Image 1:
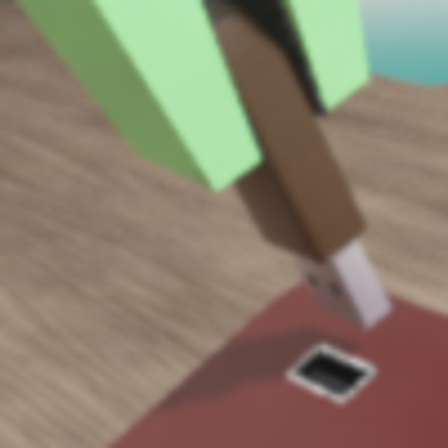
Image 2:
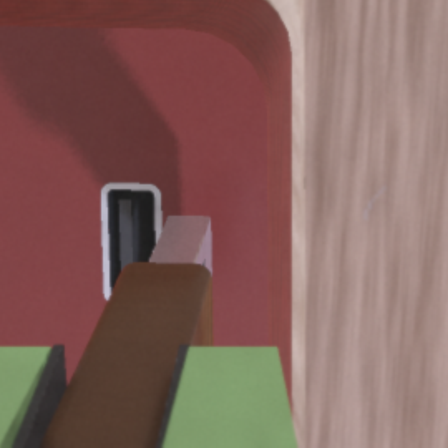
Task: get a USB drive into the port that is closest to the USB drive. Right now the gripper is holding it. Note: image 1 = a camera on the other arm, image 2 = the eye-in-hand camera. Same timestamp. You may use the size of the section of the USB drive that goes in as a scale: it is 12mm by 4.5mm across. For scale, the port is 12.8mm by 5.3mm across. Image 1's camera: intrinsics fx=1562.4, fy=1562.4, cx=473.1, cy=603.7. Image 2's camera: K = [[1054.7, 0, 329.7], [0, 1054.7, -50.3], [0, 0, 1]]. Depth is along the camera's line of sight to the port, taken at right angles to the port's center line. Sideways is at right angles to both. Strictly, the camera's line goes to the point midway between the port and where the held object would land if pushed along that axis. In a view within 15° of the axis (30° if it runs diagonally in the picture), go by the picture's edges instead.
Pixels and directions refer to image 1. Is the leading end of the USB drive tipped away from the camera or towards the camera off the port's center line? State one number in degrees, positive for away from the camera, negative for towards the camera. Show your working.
If it were straight, the USB drive would be seen about 60° from end-on
It's seen about 59° from end-on
Its rear end leans 60 - 59 = 1° towards the camera, so its leading end points away from the camera
Answer: 1

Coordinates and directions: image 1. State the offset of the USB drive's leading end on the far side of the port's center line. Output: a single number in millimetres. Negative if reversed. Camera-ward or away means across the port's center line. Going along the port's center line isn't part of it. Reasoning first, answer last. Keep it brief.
Image 1: leading end at x=354, y=308, port at x=331, y=373
Image 2: leading end at x=190, y=268, port at x=132, y=244
Let g be the gap along the axis, d the offset away from image 1's camera, and s the offset to the right in image 1
s ≈ 7.0 mm
In image 1 it looks 5.6 mm out along the axis: 0.85 g + 0.52 d - 0.01 s = 5.6
In image 2 it looks -0.9 mm out along the axis: 0.47 g - 0.87 d - 0.15 s = -0.9
Solving: g = 5.1 mm, d = 2.6 mm
Answer: 2.6

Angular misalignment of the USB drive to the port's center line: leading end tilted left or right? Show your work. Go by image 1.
Leading end at x=354, y=308
30 mm back along its center line: x=252, y=112
If it were straight, that would be at x=241, y=115
The difference has a component of 11.3 px right
At about 8.43 px/mm, that's 11.3 / 8.43 = 1.3 mm
Its rear end leans asin(1.3 / 30) = 2° that way, so its leading end points left
Answer: Left

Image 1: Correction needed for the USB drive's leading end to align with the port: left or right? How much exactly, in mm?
Left, 7.0 mm

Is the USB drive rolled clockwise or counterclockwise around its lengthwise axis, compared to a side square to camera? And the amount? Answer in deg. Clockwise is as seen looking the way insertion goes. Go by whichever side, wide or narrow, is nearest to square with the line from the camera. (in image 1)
Counterclockwise, 23°
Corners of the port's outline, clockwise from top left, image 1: x=291, y=373, x=319, y=348, x=372, y=372, x=343, y=398
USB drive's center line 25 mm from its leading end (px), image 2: x=139, y=419
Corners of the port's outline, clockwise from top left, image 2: x=106, y=188, x=154, y=190, x=157, y=300, x=110, y=298
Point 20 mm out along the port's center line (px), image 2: x=76, y=339
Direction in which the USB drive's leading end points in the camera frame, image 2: [0.04, -0.20, 0.98]
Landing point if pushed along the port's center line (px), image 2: x=200, y=247
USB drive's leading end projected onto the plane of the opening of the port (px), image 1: x=370, y=336

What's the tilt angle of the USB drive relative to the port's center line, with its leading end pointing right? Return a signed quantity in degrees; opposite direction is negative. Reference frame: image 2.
-3

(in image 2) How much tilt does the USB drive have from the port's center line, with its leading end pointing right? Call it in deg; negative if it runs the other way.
-3
